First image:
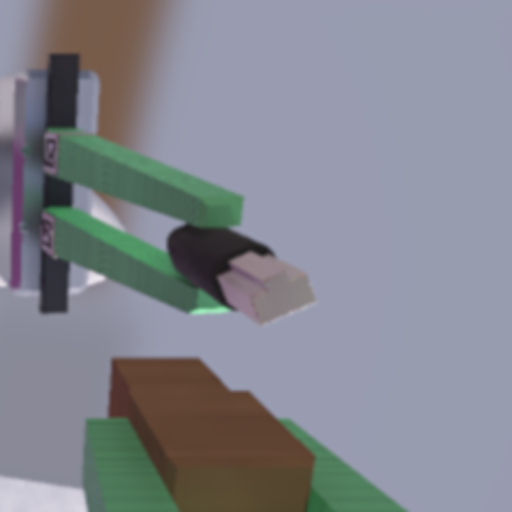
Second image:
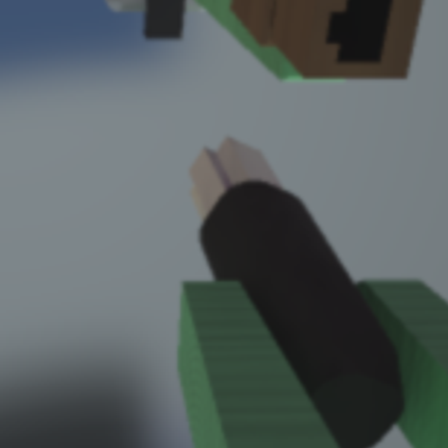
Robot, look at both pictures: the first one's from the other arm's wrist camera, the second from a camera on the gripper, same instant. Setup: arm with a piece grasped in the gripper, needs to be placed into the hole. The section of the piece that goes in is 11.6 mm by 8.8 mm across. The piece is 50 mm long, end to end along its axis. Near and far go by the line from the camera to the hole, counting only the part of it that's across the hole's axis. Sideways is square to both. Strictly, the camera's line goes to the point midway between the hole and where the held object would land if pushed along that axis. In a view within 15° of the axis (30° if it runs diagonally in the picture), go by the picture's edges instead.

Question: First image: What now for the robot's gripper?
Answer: Roll the piece 26° anticlockwise, as seen from its rear end. Shift the piece 31.1 mm toward the bottom of the picture and 4.8 mm nearer to the camera. Then guide it straight in.
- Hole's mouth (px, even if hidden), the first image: [152, 396]
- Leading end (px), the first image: [284, 300]
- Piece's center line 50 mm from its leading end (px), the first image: [187, 242]
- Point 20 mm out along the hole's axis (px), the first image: [124, 355]
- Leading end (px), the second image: [224, 170]
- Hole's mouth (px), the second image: [364, 27]
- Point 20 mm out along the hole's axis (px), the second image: [429, 82]
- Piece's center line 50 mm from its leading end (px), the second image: [348, 415]
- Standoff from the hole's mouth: 1.5 mm
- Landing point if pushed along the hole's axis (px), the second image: [222, 166]
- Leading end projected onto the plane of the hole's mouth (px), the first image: [288, 302]
